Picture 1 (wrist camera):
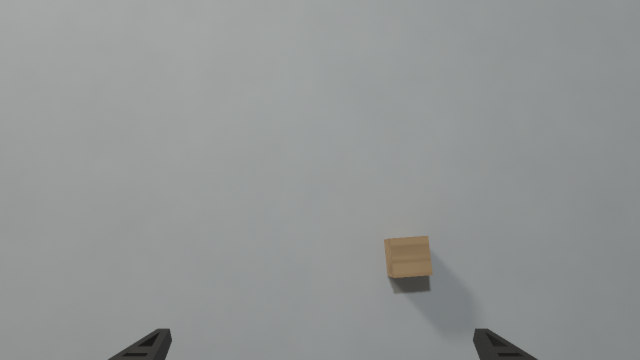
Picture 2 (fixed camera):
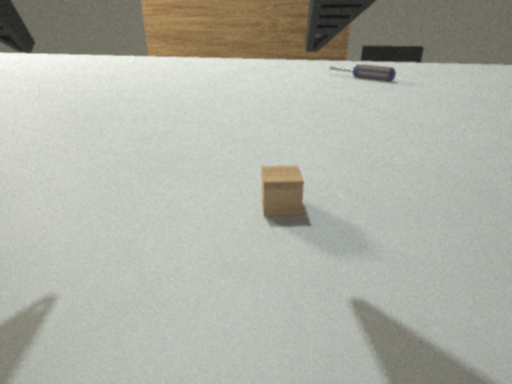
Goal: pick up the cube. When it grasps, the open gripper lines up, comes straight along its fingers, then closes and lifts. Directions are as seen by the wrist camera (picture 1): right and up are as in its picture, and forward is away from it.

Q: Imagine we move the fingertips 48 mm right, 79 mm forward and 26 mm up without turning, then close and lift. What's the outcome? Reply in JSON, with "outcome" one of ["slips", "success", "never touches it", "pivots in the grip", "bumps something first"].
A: {"outcome": "success"}

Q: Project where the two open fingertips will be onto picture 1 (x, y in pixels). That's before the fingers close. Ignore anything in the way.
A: (311, 231) and (504, 231)

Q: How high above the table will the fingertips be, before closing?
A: 14 mm

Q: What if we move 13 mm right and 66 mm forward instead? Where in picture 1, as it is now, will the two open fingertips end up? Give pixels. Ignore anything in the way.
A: (242, 285) and (448, 284)

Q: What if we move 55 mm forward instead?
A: (212, 291) and (430, 290)

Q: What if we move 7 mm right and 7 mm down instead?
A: (190, 353) and (493, 353)

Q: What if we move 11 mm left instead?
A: (141, 334) and (443, 334)
